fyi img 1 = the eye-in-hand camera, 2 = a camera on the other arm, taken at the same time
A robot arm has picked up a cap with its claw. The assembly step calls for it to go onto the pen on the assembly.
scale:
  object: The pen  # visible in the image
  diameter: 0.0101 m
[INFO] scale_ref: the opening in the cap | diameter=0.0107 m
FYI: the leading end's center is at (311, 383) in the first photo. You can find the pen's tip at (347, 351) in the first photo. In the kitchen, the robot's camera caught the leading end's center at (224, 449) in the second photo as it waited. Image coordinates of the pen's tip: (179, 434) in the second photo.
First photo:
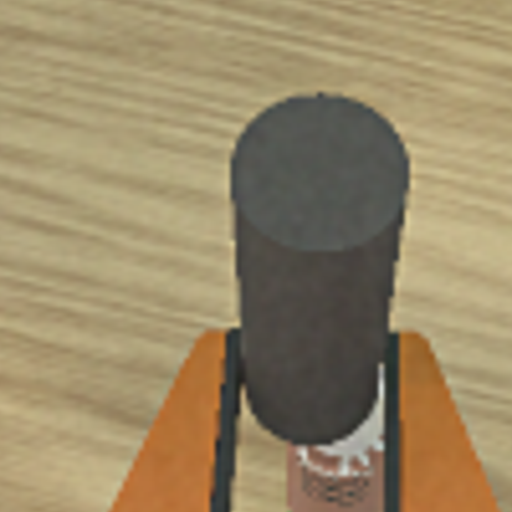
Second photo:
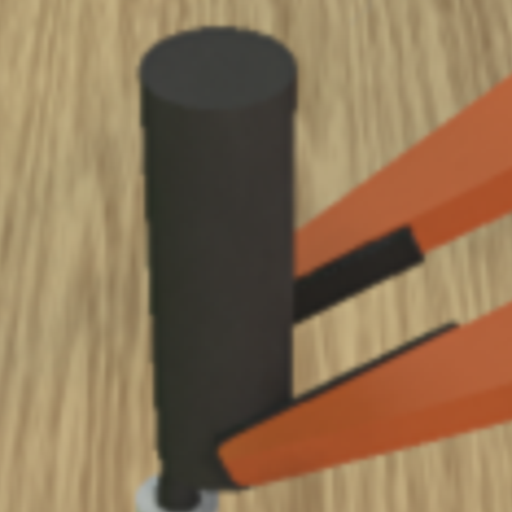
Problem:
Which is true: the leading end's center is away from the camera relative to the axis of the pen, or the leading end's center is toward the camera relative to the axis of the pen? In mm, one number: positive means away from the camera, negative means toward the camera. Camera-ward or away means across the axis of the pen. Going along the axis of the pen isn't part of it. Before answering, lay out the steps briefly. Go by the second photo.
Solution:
The second photo: leading end at (224, 449), pen at (179, 434)
The first photo: leading end at (311, 383), pen at (347, 351)
Let g be the gap along the axis, d the offset away from the second photo's camera, and s the offset to the right in the second photo
s ≈ 4.7 mm
In the second photo it looks -1.4 mm out along the axis: 0.76 g + 0.65 d - 0.01 s = -1.4
In the first photo it looks -3.5 mm across the axis (right is positive): 0.98 d - 0.19 s = -3.5
Solving: g = 0.5 mm, d = -2.7 mm
Answer: -2.7

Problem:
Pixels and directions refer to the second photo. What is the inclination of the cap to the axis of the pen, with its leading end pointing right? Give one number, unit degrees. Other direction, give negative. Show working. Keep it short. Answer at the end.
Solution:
Leading end at (224, 449)
30 mm back along its center line: (220, 211)
If it were straight, that would be at (237, 210)
The difference has a component of 16.9 px left
At about 10.51 px/mm, that's 16.9 / 10.51 = 1.6 mm
Its tail end leans asin(1.6 / 30) = 3° that way, so its leading end points right
Answer: 3

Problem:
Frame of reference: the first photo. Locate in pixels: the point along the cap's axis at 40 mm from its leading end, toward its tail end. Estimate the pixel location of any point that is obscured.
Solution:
(318, 204)

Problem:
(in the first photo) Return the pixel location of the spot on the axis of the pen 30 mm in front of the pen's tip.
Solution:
(356, 237)

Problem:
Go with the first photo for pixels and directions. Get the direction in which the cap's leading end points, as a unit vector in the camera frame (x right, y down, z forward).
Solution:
[-0.04, 0.38, 0.92]

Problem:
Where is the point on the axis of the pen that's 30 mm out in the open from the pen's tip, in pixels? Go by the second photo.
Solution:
(188, 197)

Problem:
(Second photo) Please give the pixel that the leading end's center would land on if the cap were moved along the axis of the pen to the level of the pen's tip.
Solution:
(223, 452)

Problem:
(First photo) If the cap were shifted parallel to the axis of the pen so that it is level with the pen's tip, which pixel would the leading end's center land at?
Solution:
(311, 385)

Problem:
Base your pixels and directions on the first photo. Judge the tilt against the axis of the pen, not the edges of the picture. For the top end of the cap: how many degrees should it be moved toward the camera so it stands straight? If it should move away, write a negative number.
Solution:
+3°

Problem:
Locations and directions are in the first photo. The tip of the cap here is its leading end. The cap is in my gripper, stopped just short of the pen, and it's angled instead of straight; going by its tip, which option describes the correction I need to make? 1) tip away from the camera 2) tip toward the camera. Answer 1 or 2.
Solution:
1

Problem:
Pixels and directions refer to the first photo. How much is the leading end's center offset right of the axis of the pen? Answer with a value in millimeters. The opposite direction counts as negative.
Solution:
-3.6
